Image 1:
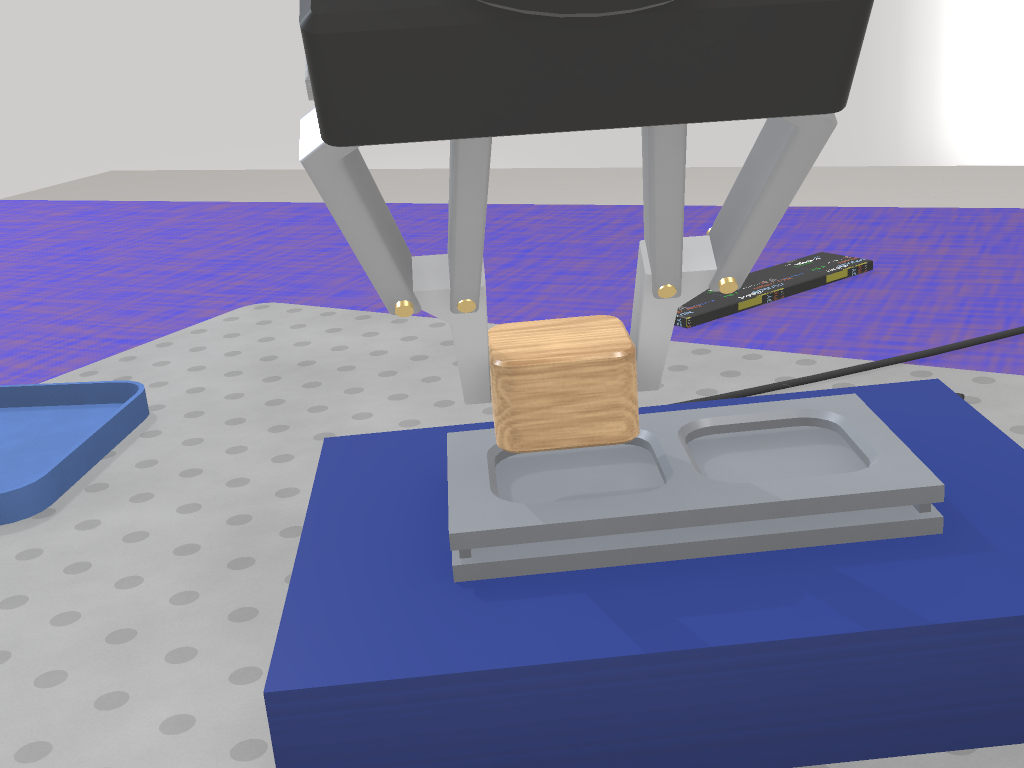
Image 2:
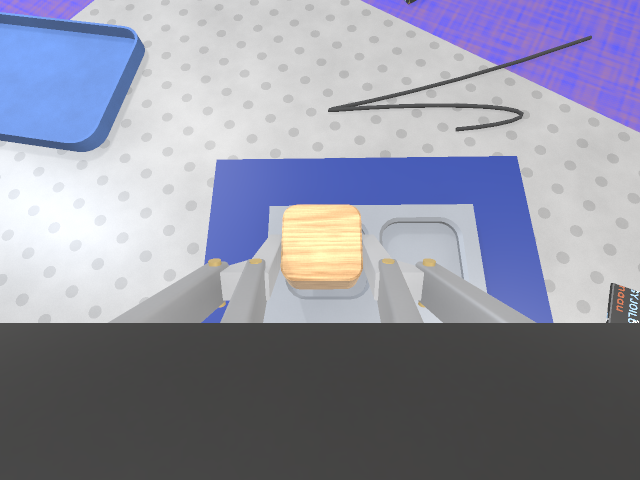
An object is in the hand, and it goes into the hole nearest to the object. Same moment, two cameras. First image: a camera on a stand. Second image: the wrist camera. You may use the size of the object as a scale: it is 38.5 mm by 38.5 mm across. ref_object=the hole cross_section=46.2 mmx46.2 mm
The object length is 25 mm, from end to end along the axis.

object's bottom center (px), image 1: (563, 424)
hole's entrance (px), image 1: (577, 462)
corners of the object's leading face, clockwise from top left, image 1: (495, 408), (620, 397), (639, 442), (501, 455)
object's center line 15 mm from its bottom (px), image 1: (560, 373)
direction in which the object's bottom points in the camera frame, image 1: [0.08, 0.94, 0.32]
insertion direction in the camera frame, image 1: [0.08, 0.94, 0.32]
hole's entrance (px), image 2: (328, 257)
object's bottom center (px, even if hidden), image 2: (322, 254)
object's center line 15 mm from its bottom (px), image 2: (322, 247)
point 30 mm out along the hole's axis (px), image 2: (327, 241)
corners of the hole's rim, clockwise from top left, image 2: (290, 221), (365, 220), (368, 295), (288, 296)
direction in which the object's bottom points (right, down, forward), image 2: [0.02, 0.30, 0.95]
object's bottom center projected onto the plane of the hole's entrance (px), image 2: (322, 260)
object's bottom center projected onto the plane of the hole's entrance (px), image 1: (567, 466)
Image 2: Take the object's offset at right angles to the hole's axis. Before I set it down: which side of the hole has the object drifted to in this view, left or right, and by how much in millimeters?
Left, 3 millimeters
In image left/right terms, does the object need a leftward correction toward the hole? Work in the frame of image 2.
No
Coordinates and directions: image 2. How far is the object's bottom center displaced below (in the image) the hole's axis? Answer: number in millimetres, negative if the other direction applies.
+2
